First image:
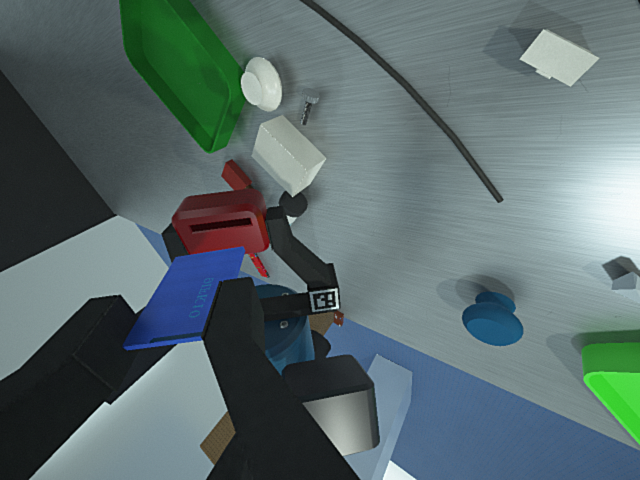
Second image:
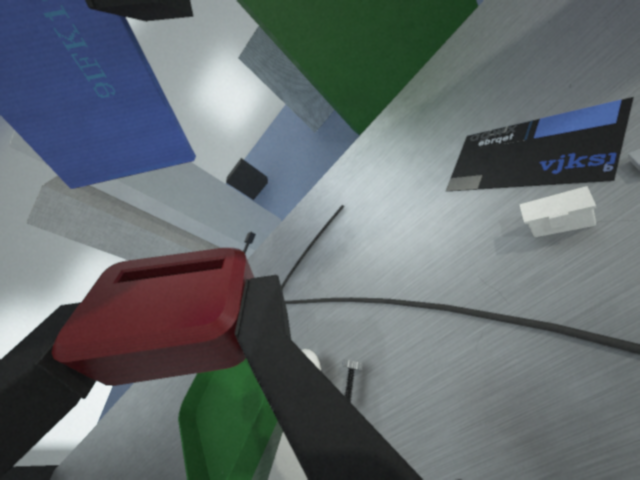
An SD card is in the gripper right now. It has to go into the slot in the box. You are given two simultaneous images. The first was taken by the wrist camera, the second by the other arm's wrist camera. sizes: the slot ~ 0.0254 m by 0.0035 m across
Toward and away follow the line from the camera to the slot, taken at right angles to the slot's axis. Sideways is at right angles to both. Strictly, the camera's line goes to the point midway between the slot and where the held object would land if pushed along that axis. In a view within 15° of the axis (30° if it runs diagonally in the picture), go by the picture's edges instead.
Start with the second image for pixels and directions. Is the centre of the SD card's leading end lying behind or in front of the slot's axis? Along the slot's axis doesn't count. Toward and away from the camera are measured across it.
behind
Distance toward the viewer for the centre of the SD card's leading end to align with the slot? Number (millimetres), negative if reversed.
2.0
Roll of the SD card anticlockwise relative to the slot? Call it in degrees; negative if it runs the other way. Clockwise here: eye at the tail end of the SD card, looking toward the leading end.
5.2
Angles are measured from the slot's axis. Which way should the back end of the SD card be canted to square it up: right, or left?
It should be canted right.
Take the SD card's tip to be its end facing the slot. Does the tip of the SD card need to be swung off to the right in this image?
No.
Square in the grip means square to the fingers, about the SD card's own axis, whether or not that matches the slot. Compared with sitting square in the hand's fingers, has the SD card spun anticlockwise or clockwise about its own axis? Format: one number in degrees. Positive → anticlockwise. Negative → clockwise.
5.2
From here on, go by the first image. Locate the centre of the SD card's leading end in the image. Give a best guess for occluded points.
(210, 253)
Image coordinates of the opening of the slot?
(220, 225)
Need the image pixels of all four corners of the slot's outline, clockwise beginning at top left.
(189, 226), (249, 218), (251, 225), (192, 232)
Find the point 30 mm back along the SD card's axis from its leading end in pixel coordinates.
(173, 335)
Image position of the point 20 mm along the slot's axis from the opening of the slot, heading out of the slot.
(209, 257)
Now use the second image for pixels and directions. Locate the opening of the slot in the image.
(171, 269)
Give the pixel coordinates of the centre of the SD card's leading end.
(135, 173)
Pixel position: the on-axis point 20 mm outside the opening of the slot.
(122, 201)
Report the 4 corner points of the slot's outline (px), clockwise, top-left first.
(122, 270), (223, 257), (221, 267), (115, 281)
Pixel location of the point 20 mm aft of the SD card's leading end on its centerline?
(46, 47)
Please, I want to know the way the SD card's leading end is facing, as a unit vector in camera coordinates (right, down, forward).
[0.15, 0.73, 0.67]
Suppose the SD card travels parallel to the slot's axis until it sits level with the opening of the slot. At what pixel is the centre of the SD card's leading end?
(187, 255)
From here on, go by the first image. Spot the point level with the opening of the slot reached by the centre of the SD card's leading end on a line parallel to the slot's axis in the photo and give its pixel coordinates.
(223, 216)
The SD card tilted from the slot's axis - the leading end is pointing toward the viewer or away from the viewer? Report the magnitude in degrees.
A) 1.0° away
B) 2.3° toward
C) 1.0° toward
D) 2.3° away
B
